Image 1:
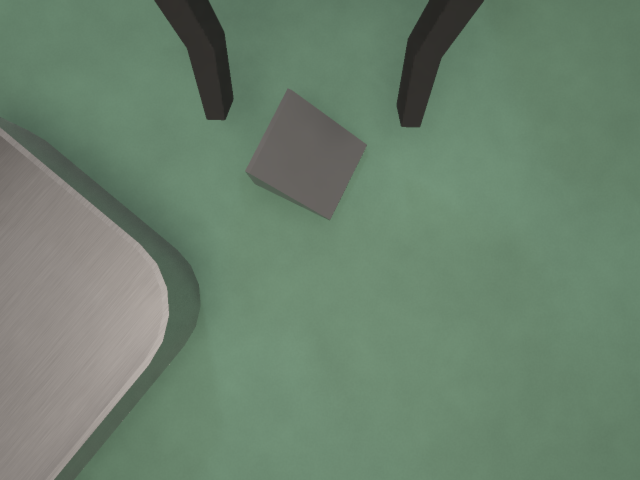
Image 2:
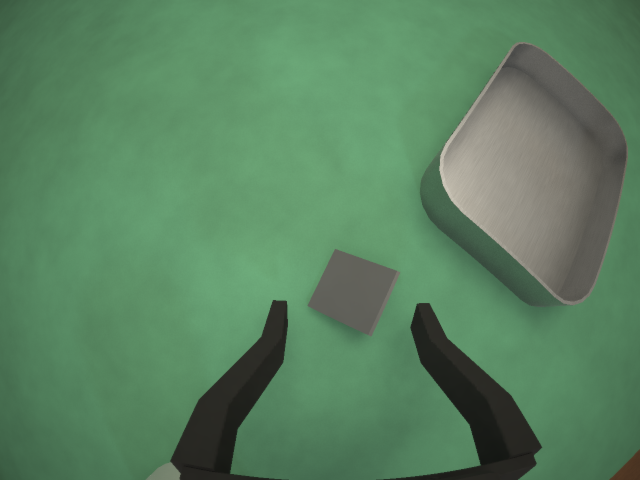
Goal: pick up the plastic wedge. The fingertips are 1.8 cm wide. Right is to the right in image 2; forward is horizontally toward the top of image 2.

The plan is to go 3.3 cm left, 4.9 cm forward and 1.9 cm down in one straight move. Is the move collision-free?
No.
